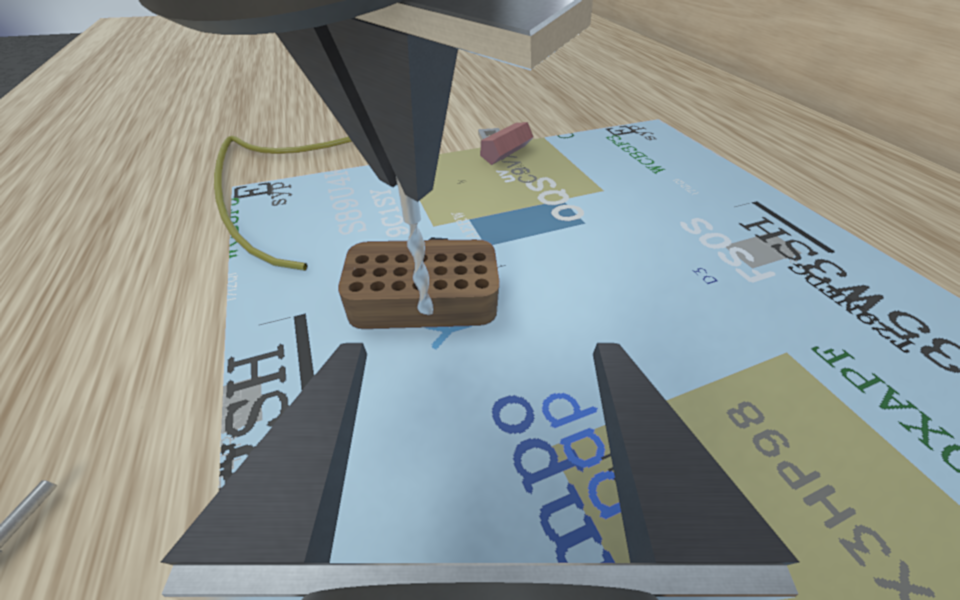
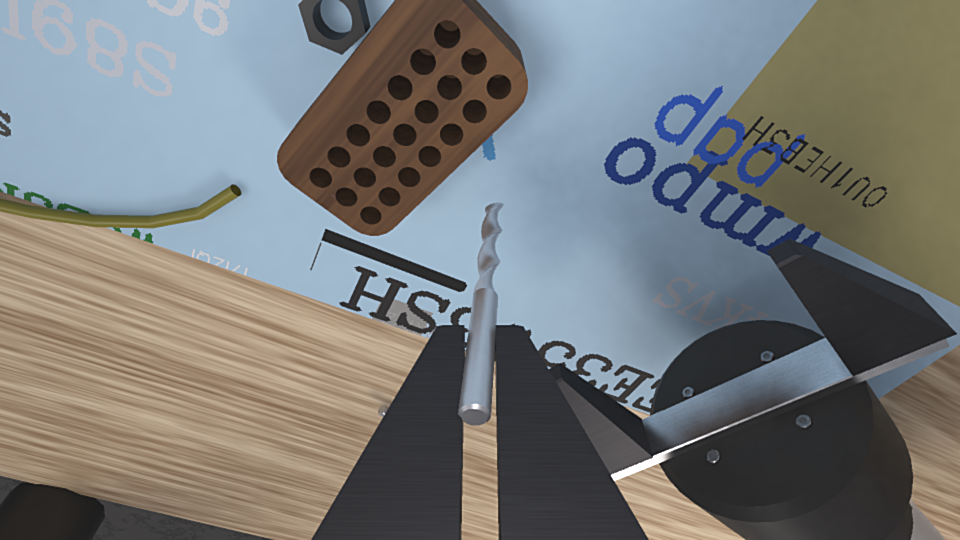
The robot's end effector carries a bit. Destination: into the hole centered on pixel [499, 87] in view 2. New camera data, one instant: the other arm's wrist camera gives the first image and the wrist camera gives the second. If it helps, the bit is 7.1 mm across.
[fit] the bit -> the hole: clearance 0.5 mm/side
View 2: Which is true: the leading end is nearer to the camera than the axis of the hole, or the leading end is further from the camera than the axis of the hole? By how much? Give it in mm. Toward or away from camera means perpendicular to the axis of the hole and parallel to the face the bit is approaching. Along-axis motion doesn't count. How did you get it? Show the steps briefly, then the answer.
View 2: leading end at x=494, y=207, hole at x=499, y=87
View 1: leading end at x=425, y=311, hole at x=481, y=283
Let g be the gap along the axis, d the offset away from view 2's camera, and s the offset to the right in view 2
s ≈ -4.1 mm
In view 2 it looks 40.0 mm out along the axis: 0.31 g + 0.95 d + 0.04 s = 40.0
In view 1 it looks -14.5 mm out along the axis: 0.72 g - 0.56 d - 0.4 s = -14.5
Solving: g = 8.3 mm, d = 39.6 mm
Final answer: Further, 39.6 mm
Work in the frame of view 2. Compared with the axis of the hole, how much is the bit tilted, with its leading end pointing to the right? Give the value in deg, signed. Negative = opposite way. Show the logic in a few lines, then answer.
Leading end at x=494, y=207
50 mm back along its center line: x=485, y=295
If it were straight, that would be at x=497, y=298
The difference has a component of 11.9 px to the left
At about 3.58 px/mm, that's 11.9 / 3.58 = 3.3 mm
Its tail end leans asin(3.3 / 50) = 4° that way, so its leading end points to the right
Final answer: 4
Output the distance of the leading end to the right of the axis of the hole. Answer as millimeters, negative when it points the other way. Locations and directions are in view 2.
-4.1
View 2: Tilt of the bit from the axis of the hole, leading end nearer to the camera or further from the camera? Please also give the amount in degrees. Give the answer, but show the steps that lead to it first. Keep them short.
If it were straight, the bit would be seen about 30° from end-on
It's seen about 29° from end-on
Its tail end leans 30 - 29 = 1° nearer to the camera, so its leading end points further from the camera
Final answer: Further, 1 deg
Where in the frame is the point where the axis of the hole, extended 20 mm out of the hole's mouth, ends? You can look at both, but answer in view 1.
x=483, y=255
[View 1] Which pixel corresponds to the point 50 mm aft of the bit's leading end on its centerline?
x=412, y=221
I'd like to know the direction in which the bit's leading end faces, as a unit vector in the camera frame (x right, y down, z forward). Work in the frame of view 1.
[0.01, 0.73, 0.68]
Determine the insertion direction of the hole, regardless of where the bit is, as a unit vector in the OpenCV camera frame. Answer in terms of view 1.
[-0.03, 0.69, 0.72]
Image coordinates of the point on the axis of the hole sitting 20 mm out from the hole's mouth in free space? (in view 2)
x=501, y=109
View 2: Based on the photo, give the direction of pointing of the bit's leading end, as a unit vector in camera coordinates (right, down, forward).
[0.07, -0.59, 0.80]
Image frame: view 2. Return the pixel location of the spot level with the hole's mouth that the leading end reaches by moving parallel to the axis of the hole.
x=493, y=195
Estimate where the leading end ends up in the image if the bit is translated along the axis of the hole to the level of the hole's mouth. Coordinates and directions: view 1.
x=427, y=322
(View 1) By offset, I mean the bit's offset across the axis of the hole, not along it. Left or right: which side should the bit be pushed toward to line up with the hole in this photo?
right
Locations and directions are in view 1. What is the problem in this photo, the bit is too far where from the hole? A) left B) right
A
